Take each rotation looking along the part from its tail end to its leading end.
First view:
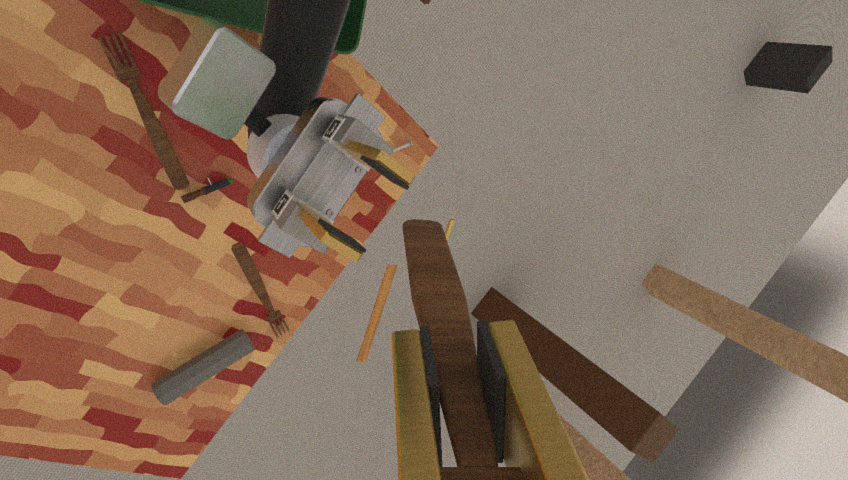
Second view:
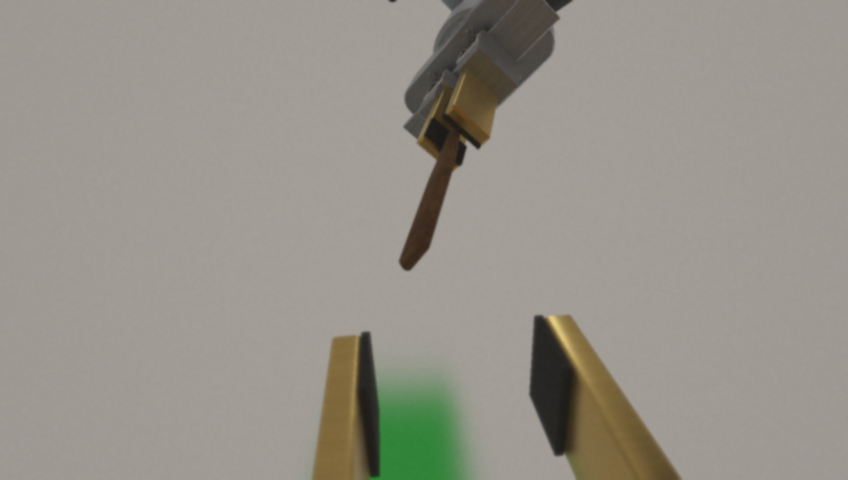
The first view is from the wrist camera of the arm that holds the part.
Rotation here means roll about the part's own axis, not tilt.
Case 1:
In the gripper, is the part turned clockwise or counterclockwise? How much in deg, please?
9° clockwise
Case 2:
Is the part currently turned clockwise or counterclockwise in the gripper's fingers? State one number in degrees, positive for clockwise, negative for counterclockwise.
9
